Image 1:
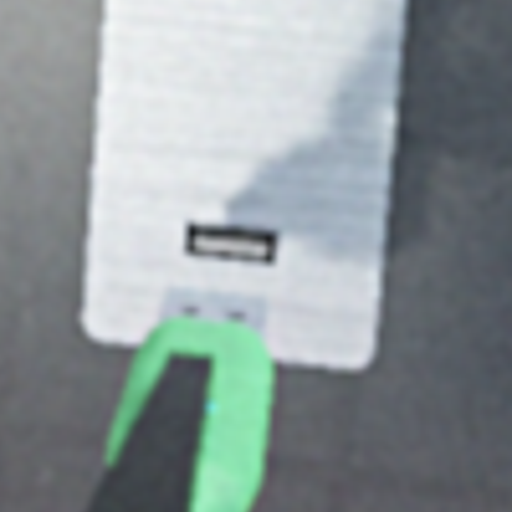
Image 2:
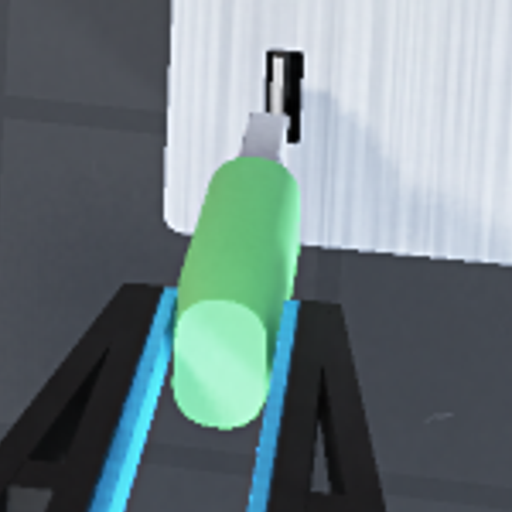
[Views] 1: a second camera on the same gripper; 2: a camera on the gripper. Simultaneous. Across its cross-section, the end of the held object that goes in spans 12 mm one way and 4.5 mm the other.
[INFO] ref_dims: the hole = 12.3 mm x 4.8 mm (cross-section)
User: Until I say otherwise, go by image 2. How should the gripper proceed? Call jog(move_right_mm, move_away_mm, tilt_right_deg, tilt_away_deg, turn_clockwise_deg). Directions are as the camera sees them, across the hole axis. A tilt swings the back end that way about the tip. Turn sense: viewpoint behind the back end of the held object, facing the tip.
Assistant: jog(0.1, 0.0, 0, 0, 0)
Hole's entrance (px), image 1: (230, 243)
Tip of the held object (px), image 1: (216, 307)
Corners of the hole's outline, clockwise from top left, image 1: (185, 220), (279, 230), (276, 266), (182, 256)
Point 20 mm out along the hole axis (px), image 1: (214, 320)
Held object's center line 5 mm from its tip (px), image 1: (212, 329)
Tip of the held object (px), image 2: (266, 162)
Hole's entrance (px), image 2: (283, 96)
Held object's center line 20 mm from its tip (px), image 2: (243, 262)
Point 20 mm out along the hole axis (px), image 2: (264, 177)
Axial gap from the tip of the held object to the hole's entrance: 17 mm
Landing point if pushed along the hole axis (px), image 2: (282, 96)
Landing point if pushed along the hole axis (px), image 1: (230, 244)
